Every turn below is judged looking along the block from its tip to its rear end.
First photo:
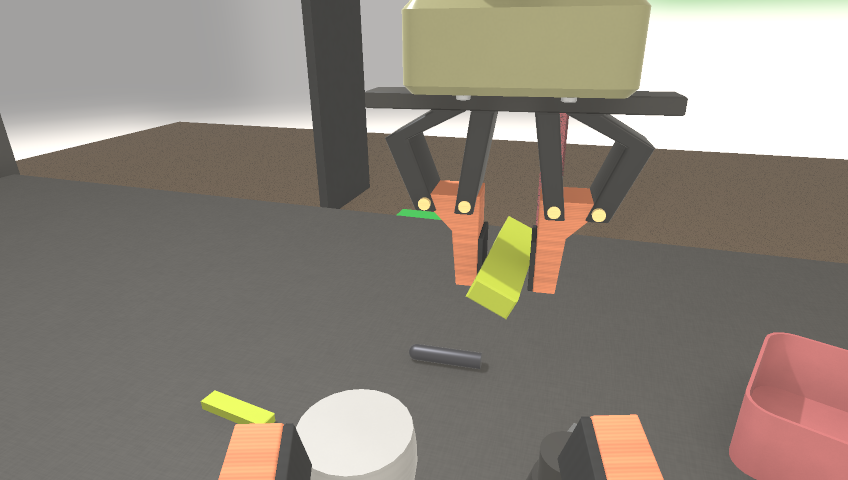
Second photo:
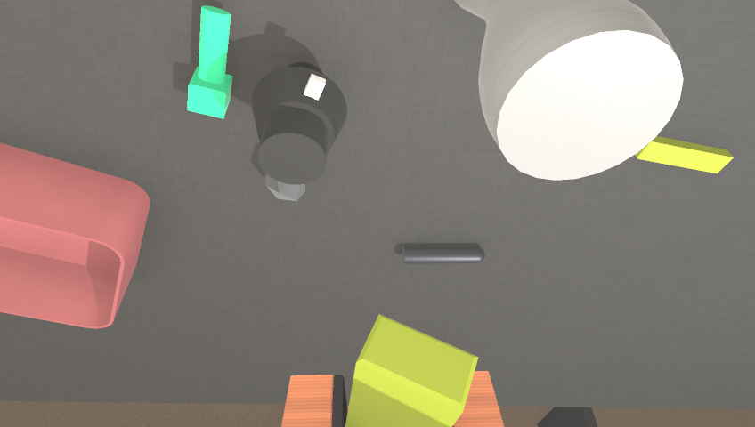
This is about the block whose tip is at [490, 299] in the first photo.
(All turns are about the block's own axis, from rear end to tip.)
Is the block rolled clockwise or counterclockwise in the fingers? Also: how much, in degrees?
25° clockwise
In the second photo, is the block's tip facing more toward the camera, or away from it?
toward
